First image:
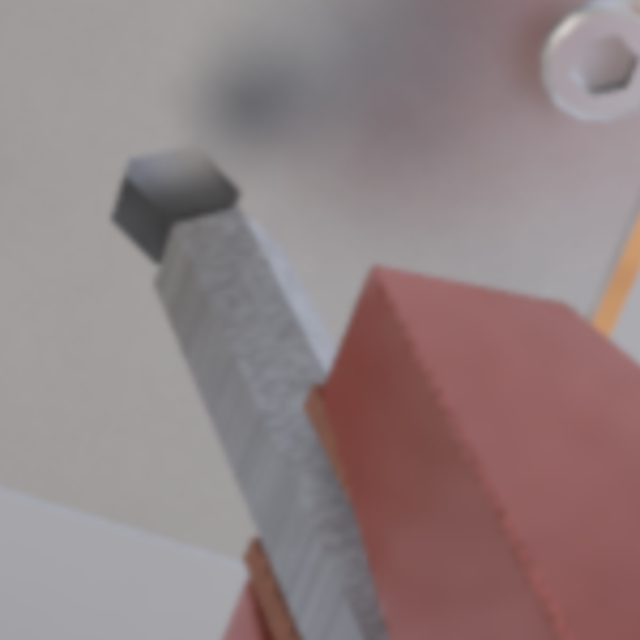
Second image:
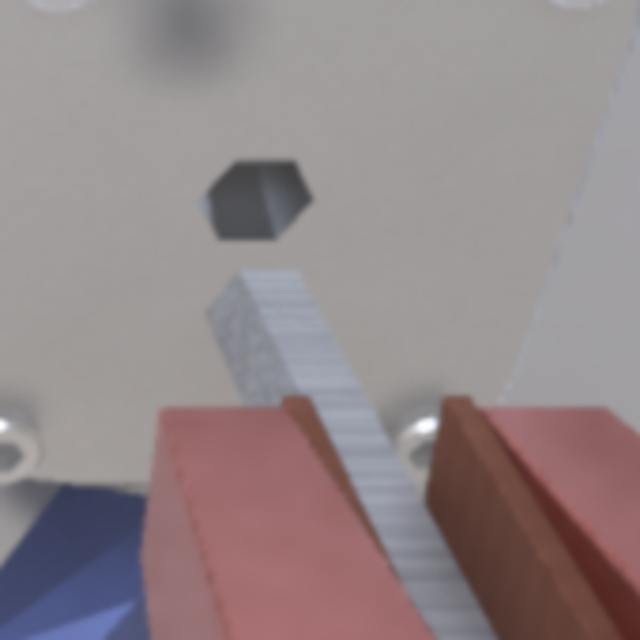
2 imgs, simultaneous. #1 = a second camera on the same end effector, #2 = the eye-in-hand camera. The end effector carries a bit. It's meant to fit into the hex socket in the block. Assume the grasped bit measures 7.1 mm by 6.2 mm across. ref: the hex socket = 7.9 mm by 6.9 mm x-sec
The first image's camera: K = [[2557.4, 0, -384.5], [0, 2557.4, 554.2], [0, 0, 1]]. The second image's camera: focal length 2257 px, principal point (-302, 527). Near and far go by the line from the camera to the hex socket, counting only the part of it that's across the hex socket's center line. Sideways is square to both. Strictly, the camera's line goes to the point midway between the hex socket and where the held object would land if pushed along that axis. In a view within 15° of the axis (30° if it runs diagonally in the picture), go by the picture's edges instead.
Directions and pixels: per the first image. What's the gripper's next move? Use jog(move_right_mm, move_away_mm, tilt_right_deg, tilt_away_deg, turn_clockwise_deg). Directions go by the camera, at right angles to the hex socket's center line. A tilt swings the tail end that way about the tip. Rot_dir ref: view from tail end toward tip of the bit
jog(-2.9, 2.3, -16, -2, 0)
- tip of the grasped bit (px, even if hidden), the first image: (216, 262)
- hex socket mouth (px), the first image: (175, 205)
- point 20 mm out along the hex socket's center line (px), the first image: (145, 331)
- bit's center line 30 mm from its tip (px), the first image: (351, 544)
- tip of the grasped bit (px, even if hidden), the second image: (259, 310)
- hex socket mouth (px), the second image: (256, 200)
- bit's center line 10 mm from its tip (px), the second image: (296, 384)
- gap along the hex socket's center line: 14.1 mm
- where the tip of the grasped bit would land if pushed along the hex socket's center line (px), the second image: (223, 170)
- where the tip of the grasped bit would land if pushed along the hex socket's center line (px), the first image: (231, 178)
